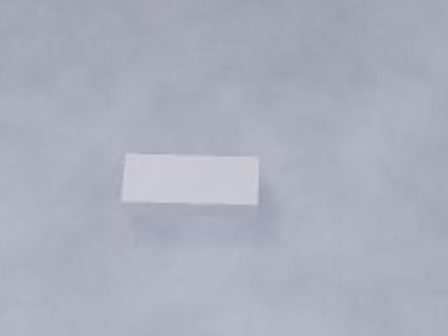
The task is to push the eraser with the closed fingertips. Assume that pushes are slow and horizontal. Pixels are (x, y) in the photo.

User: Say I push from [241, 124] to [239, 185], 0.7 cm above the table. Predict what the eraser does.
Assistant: It slides, and turns clockwise by about 30° (seen from above).
